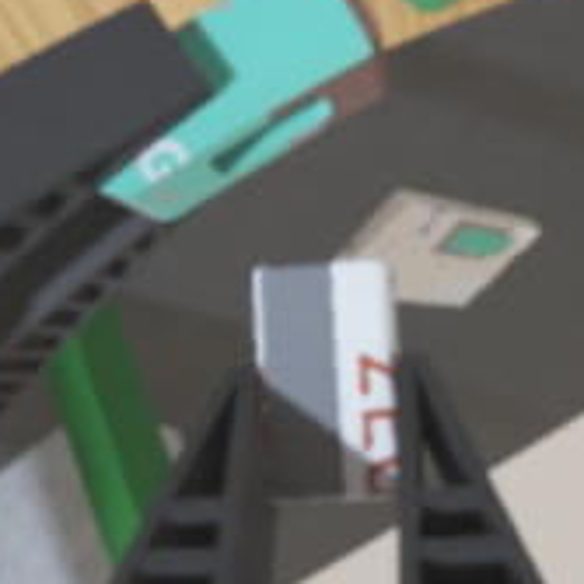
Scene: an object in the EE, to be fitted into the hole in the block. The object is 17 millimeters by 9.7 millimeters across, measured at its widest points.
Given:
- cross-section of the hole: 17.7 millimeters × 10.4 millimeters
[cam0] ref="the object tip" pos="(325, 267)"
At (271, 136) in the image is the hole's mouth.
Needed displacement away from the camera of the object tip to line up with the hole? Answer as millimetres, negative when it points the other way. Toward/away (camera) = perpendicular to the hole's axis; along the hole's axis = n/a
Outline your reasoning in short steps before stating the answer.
Leading end at (325, 267), hole at (271, 136)
Gap along the axis ≈ 20.1 mm
Pushed straight in, it lands at (252, 137)
Its miss has a component of 8.8 px toward the camera
Scale that way ≈ 2.37 px/mm
Offset = 8.8 / 2.37 = 3.7 mm
So: +3.7
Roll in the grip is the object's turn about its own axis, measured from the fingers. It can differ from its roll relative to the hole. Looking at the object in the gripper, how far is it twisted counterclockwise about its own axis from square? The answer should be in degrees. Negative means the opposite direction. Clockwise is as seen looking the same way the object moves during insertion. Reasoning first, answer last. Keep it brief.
Across its leading end, its midline runs from (260, 273) to (391, 262)
Square in the fingers, that would run from (260, 273) to (391, 262)
So it's rolled about 0°
So: 0
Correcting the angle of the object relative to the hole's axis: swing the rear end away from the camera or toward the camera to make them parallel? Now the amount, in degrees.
0°
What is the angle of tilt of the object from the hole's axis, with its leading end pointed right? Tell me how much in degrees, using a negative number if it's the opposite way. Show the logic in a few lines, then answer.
Leading end at (325, 267)
20 mm back along its center line: (334, 425)
If it were straight, that would be at (402, 404)
The difference has a component of 69.4 px left
At about 7.92 px/mm, that's 69.4 / 7.92 = 8.8 mm
Its rear end leans asin(8.8 / 20) = 26° that way, so its leading end points right
So: +26
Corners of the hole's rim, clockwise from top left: (204, 161), (322, 92), (333, 114), (224, 177)
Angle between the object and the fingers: 38°
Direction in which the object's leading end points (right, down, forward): [-0.06, -1.00, -0.01]
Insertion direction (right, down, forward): [-0.49, -0.87, -0.02]
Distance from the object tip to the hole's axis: 4.3 mm
